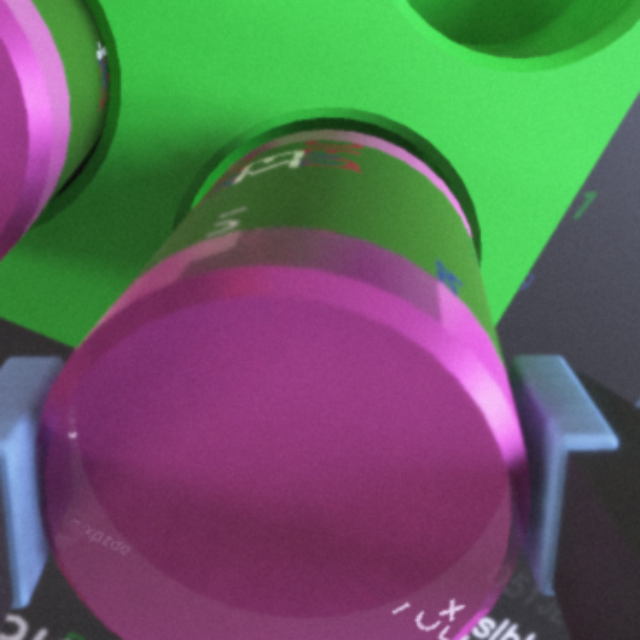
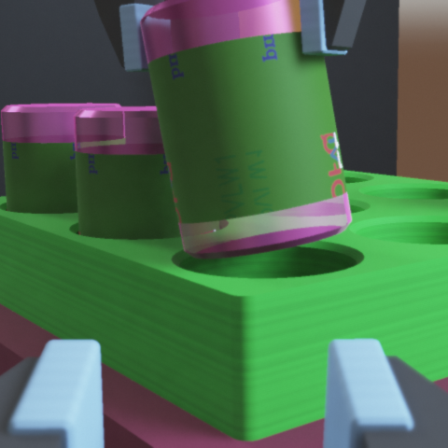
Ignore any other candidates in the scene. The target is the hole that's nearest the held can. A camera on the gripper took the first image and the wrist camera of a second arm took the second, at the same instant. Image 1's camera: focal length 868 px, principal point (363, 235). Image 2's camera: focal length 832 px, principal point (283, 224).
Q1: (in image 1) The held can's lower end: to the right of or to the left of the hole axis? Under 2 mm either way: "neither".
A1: neither
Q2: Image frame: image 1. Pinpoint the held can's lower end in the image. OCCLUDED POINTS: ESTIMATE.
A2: (331, 268)
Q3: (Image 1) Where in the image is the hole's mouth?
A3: (328, 264)
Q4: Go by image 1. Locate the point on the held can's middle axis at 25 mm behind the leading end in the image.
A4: (317, 330)
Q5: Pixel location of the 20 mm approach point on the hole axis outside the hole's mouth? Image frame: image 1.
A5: (342, 308)
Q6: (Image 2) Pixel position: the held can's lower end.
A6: (269, 241)
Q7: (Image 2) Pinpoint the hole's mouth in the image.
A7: (268, 256)
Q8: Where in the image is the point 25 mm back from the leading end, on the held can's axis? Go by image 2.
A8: (253, 152)
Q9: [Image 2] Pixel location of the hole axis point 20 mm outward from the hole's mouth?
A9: (267, 184)
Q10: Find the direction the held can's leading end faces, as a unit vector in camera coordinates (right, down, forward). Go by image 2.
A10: [0.18, 0.98, 0.10]
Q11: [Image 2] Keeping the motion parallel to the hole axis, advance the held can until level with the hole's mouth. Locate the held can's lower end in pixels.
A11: (269, 255)
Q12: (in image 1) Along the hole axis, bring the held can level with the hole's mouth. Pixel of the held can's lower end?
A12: (329, 260)
